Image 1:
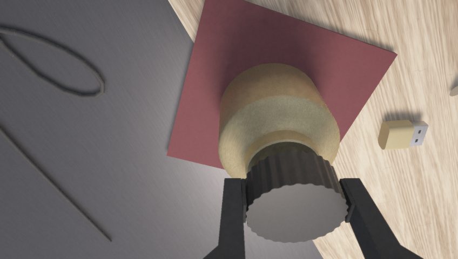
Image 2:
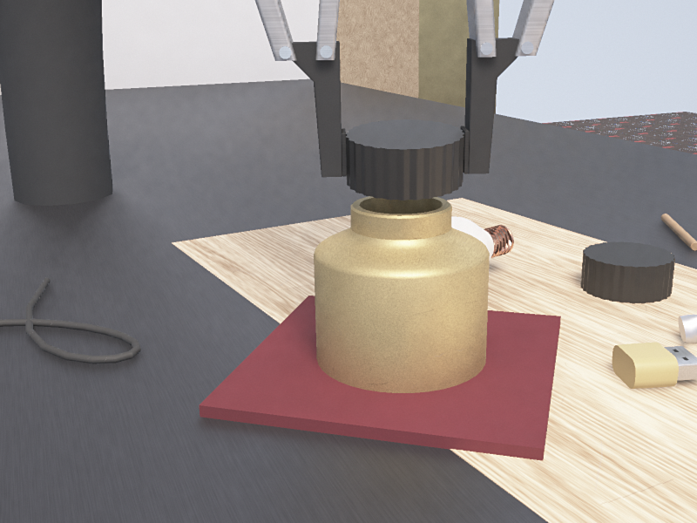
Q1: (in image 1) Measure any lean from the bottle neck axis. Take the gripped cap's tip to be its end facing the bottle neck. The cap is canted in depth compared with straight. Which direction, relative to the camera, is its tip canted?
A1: Toward the camera

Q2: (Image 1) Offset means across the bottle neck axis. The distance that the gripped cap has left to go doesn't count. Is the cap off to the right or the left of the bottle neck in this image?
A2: The right

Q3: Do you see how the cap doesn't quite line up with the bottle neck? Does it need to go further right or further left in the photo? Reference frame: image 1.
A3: It needs to go further left.

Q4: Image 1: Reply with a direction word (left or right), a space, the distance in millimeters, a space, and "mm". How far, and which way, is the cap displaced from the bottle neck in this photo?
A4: right 1.3 mm

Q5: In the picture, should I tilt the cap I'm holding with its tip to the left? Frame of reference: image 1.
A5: Yes

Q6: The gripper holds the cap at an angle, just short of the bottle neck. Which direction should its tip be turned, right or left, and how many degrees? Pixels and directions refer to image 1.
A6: Left, 2 degrees

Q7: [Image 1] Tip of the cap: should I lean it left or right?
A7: Left.
